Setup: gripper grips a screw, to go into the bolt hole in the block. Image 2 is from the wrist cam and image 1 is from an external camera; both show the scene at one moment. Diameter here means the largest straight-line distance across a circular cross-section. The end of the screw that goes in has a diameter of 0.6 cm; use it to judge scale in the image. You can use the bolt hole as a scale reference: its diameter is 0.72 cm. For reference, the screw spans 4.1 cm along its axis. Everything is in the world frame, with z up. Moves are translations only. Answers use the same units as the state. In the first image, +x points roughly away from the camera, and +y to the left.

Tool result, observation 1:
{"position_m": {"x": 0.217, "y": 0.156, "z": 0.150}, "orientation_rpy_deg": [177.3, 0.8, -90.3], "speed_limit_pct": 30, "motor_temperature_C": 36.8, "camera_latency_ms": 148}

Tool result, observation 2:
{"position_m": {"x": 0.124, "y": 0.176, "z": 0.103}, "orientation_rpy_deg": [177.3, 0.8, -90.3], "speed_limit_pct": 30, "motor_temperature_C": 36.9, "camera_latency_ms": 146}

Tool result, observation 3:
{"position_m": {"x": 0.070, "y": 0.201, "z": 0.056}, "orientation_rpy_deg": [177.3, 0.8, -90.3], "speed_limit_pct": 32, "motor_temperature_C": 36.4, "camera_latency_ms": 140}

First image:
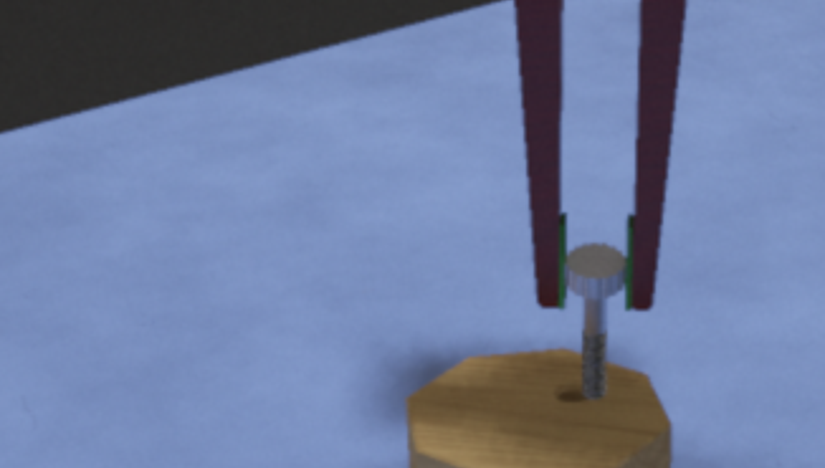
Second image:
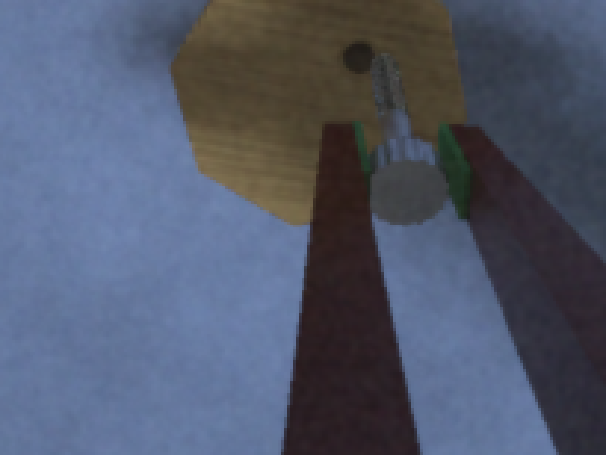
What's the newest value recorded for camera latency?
140 ms
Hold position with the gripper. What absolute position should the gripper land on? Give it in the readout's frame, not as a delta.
{"x": 0.070, "y": 0.201, "z": 0.056}
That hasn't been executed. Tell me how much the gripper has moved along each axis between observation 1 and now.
{"x": -0.147, "y": 0.045, "z": -0.094}
